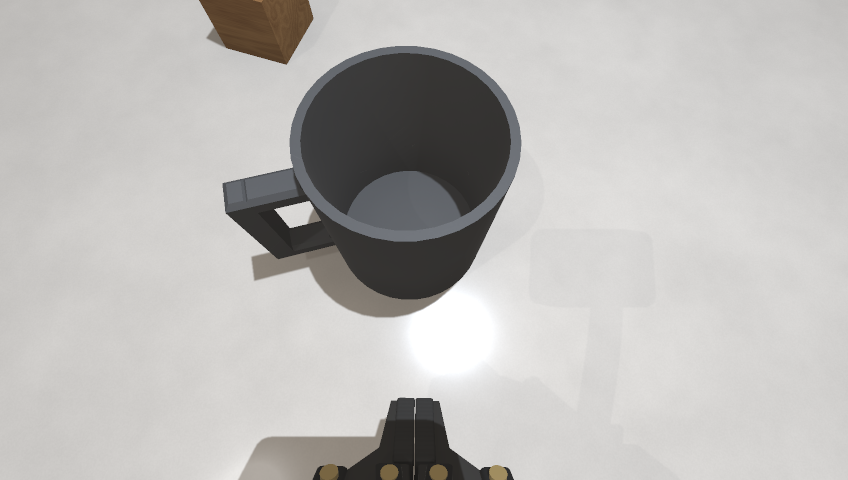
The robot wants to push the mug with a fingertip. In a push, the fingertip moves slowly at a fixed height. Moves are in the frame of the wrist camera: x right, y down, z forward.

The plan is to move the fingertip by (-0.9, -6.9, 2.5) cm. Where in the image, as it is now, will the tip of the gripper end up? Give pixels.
(394, 215)

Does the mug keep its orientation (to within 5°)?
Yes.

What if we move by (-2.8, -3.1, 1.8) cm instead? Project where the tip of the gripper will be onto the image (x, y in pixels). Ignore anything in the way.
(341, 315)

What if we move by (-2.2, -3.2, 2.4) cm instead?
(359, 309)

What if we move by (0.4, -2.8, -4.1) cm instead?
(427, 379)

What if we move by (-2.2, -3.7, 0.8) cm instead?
(352, 302)

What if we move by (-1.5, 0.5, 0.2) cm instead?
(369, 429)

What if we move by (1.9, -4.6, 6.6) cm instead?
(455, 266)
